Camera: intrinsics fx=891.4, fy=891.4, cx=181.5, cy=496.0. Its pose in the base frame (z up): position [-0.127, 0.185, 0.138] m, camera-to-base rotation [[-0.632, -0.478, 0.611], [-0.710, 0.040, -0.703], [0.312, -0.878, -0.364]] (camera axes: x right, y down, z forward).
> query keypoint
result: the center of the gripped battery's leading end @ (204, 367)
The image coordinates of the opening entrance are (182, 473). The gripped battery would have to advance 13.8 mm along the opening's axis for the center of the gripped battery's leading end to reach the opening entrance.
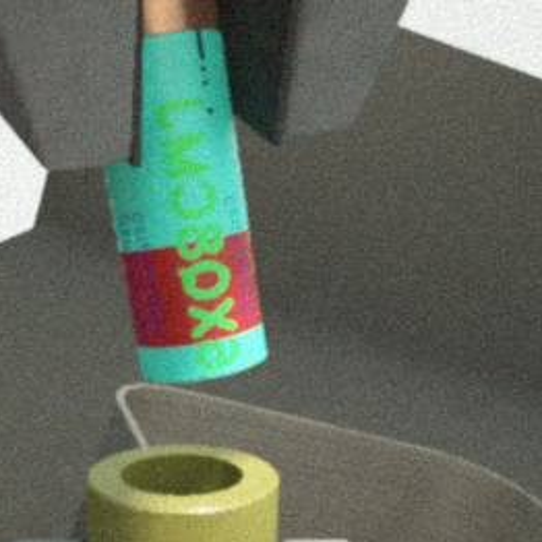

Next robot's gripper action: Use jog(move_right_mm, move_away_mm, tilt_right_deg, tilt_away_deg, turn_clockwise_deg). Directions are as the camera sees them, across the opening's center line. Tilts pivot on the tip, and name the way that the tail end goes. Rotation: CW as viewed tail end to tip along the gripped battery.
jog(-2.6, 2.3, 10, -1, 0)
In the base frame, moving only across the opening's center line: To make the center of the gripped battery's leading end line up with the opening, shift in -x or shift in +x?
+x
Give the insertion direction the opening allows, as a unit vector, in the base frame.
[-0.22, -0.22, -0.95]
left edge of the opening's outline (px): (120, 473)
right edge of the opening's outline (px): (243, 474)
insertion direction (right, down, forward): [0.00, 0.93, 0.36]
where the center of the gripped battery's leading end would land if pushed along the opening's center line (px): (203, 480)
